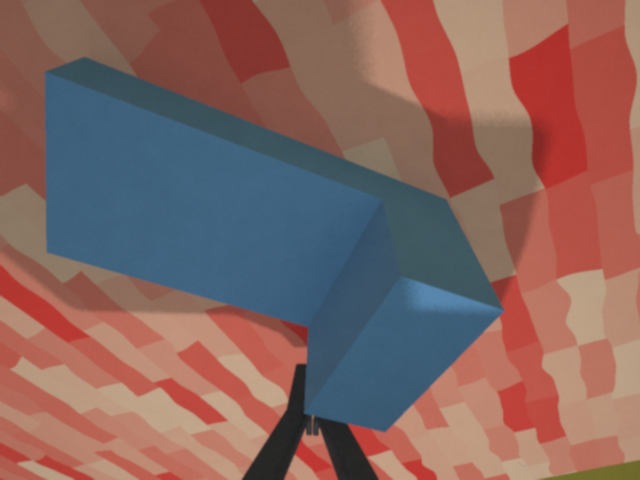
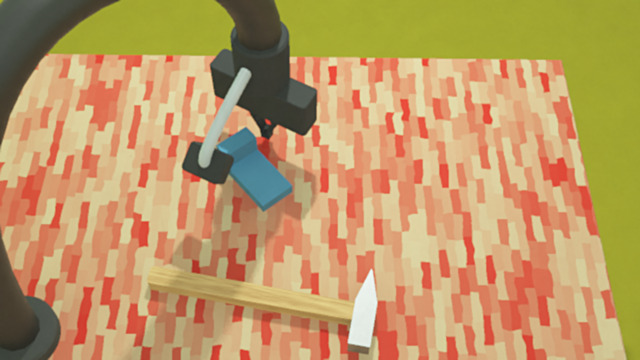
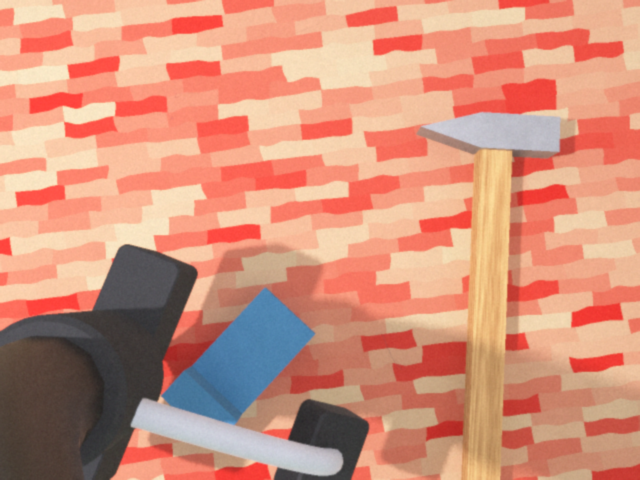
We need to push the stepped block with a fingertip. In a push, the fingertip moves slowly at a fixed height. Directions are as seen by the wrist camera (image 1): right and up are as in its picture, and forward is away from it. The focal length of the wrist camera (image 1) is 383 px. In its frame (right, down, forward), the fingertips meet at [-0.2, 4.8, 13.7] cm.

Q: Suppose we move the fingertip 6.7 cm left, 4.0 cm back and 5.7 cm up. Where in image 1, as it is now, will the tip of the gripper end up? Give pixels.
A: [47, 205]

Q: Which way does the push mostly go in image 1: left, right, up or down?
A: left

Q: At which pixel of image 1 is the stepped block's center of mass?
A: [289, 251]

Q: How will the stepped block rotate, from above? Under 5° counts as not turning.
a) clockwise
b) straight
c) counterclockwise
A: a

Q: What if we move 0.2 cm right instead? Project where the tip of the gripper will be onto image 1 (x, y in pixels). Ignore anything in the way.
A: [318, 375]

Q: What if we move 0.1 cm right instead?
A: [317, 375]

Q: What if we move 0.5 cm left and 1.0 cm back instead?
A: [298, 385]

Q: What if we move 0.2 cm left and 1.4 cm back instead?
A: [307, 390]

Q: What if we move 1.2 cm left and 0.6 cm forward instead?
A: [282, 369]
